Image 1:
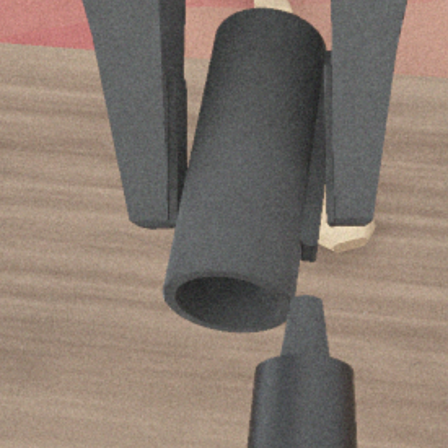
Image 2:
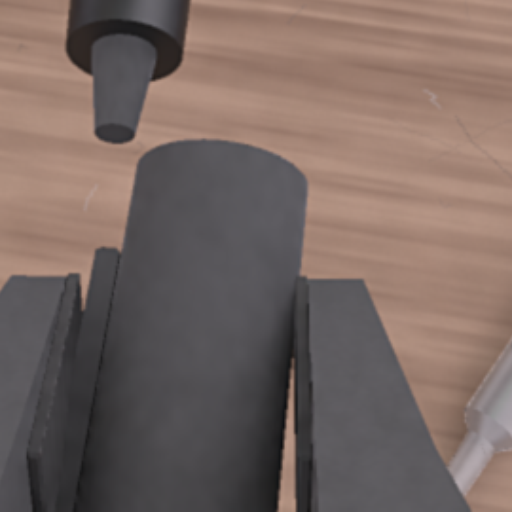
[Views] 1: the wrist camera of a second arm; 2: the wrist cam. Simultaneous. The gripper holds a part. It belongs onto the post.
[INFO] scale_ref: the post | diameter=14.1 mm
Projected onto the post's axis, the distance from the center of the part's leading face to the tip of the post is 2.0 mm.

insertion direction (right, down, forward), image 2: [0.03, -0.79, 0.61]
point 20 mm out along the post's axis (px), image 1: (310, 173)
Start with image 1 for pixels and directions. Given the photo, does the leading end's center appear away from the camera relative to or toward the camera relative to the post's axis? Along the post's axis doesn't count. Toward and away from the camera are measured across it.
away
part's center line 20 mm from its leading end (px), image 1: (247, 184)
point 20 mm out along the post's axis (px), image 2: (92, 322)
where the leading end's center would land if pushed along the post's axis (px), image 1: (226, 316)
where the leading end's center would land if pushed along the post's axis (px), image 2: (223, 159)
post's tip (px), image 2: (114, 133)
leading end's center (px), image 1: (227, 303)
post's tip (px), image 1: (306, 301)
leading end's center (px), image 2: (222, 176)
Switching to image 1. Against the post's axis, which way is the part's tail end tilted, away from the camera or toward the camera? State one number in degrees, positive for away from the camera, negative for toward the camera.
3
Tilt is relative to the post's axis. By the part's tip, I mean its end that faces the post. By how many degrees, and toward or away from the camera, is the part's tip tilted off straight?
3 degrees, toward the camera.
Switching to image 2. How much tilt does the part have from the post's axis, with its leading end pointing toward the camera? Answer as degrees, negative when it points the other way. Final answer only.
4
